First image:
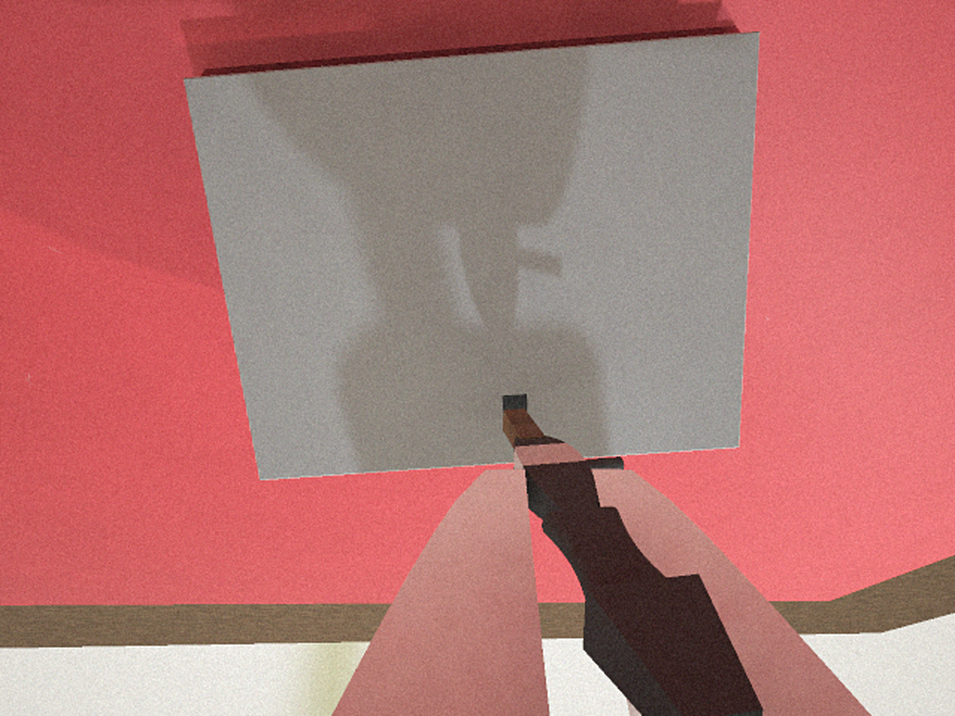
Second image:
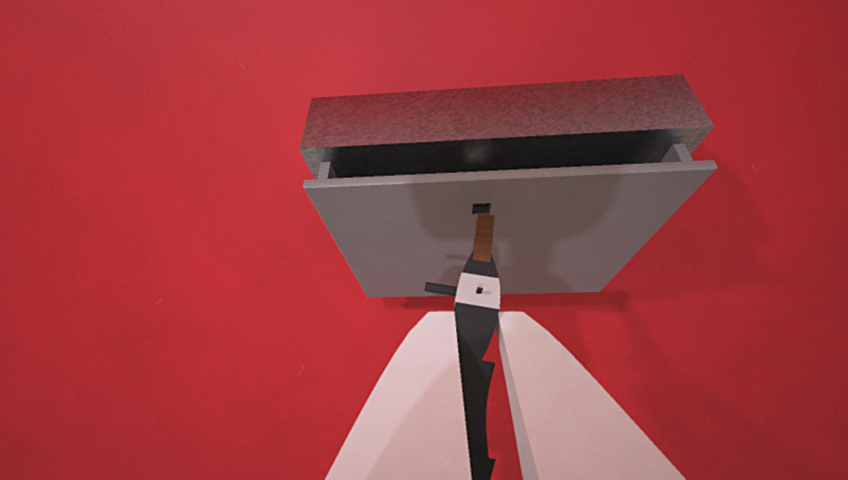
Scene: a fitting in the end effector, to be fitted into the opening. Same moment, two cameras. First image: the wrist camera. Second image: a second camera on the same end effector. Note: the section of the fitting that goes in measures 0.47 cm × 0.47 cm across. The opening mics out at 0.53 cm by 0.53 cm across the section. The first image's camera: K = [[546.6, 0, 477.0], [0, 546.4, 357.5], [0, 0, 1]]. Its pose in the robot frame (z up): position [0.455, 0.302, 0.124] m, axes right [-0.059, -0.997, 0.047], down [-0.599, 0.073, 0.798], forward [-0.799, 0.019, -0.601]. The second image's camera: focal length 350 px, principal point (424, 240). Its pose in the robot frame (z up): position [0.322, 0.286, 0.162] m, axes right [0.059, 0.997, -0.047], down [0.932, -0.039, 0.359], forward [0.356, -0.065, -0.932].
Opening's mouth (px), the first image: (515, 406)
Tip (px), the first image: (513, 419)
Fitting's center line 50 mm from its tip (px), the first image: (607, 561)
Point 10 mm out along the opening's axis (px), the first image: (518, 423)
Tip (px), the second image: (485, 218)
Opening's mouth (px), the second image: (481, 208)
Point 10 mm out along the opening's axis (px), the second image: (484, 237)
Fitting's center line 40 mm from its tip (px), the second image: (470, 357)
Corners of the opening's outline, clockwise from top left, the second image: (472, 203), (491, 203), (489, 213), (472, 214)
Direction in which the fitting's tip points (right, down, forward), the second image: [0.17, -0.85, 0.50]
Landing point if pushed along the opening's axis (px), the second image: (484, 206)
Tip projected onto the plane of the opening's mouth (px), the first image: (512, 412)
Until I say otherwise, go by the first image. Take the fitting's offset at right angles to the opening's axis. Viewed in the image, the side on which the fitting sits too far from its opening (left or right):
Left
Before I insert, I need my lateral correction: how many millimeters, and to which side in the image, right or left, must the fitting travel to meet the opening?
0.8 mm, right
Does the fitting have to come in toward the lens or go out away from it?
in
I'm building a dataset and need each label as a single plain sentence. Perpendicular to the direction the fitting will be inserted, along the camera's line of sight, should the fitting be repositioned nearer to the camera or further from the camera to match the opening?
It should be repositioned nearer to the camera.
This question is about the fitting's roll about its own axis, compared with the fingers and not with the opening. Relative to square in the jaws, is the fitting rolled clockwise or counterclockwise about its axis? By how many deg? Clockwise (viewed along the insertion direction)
0.0°
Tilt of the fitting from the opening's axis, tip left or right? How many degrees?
Left, 9.7°
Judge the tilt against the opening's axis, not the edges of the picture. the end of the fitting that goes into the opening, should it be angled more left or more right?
right
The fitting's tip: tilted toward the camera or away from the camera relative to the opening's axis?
Toward
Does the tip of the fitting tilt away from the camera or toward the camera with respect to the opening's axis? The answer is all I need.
Toward
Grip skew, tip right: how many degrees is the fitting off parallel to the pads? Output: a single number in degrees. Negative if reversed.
-10.0
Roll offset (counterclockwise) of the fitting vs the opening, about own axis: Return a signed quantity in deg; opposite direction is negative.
-4.2
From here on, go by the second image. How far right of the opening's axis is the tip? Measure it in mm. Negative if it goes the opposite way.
0.9
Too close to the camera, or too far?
Too close.
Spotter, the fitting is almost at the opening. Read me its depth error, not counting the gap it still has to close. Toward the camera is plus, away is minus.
+1.2 mm
